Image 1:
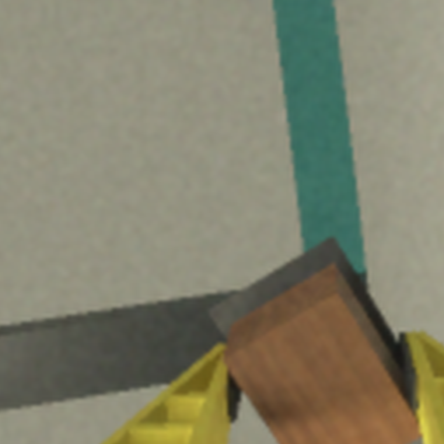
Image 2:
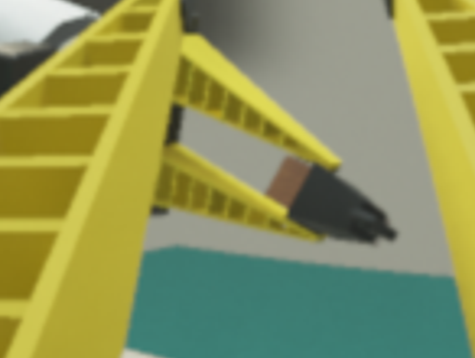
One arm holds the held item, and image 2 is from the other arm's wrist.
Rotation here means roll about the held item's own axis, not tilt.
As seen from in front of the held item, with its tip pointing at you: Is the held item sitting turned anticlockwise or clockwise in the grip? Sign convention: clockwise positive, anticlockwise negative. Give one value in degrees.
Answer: 27

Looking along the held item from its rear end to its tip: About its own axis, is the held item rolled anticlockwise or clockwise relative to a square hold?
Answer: anticlockwise

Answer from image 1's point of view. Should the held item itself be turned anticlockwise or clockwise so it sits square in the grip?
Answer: clockwise

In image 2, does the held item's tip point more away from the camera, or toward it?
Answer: toward
